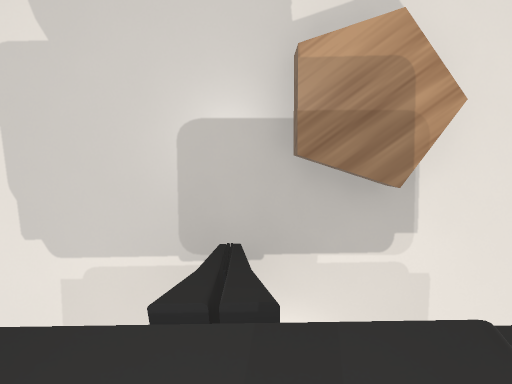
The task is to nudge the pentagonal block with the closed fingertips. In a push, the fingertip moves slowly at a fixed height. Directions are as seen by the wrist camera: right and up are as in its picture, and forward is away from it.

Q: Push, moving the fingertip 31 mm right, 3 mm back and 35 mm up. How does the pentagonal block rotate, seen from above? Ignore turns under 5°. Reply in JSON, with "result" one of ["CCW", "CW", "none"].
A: {"result": "none"}

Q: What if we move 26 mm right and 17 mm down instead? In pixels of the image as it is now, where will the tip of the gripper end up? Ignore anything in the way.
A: (313, 310)

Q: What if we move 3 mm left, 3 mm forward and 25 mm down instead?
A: (223, 334)
